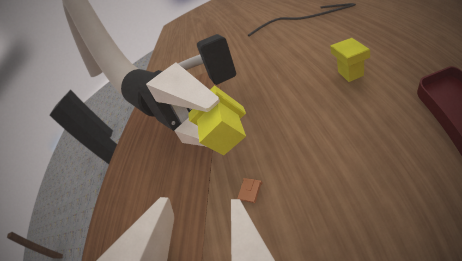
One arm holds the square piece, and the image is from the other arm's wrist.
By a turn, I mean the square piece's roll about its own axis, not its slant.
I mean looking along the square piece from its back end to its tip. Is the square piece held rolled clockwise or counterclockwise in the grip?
Clockwise

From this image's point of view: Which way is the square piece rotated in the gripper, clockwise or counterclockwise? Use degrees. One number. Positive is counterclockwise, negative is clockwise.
30

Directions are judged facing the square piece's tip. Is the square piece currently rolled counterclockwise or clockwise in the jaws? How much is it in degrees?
Counterclockwise, 30°

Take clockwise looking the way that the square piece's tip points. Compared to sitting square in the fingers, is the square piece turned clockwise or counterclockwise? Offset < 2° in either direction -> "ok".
Clockwise
